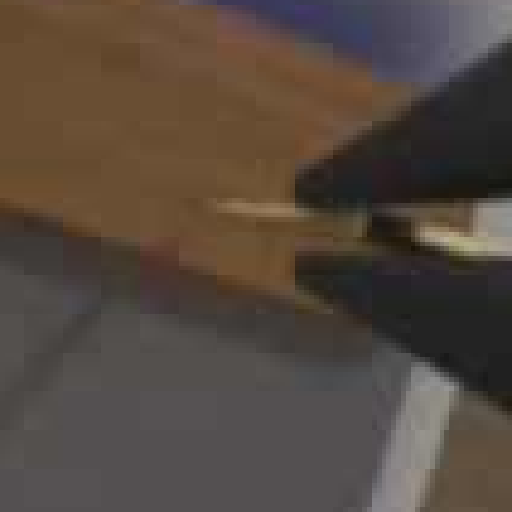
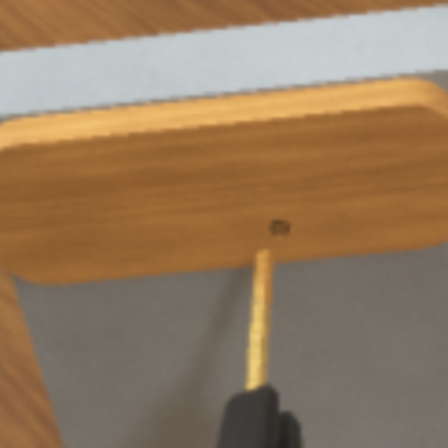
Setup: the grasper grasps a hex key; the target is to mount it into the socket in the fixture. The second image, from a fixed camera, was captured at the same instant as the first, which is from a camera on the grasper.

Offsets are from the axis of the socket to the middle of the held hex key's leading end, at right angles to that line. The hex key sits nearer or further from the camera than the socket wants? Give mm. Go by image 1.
Nearer, 2.8 mm.

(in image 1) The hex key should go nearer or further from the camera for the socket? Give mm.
Further, 2.8 mm.

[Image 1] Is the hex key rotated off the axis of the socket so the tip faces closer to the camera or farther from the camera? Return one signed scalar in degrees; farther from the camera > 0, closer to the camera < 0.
+3

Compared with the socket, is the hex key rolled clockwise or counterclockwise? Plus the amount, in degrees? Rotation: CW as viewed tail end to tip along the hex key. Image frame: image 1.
Unclear from this view: probably between 17 degrees clockwise and 28 degrees counterclockwise. I'd look again from closer, or from another side.

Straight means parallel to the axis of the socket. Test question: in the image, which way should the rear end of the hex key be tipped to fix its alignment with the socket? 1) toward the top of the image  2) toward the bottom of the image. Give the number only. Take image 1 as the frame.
1

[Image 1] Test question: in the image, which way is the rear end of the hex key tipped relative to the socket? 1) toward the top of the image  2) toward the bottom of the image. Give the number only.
2

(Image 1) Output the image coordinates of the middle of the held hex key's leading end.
(215, 213)

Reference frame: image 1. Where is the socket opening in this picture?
(223, 213)

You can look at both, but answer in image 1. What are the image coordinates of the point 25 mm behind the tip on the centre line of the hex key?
(282, 219)

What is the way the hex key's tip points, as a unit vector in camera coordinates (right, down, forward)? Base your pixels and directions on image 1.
[-0.22, -0.03, 0.98]

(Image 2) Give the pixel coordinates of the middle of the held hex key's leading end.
(264, 255)

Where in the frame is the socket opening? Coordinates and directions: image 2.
(279, 229)

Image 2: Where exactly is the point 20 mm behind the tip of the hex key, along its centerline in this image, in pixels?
(258, 339)

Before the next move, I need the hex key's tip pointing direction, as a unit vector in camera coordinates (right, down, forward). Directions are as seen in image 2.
[0.00, -0.72, 0.69]

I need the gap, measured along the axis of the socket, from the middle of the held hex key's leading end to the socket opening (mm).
5.5

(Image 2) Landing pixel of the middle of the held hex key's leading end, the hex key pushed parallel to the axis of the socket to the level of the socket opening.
(265, 235)

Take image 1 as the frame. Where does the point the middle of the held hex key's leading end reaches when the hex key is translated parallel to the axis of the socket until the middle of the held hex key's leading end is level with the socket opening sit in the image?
(201, 214)

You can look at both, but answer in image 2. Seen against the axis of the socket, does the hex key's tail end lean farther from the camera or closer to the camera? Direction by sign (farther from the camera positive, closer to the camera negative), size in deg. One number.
+3

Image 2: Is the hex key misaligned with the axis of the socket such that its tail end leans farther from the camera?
yes
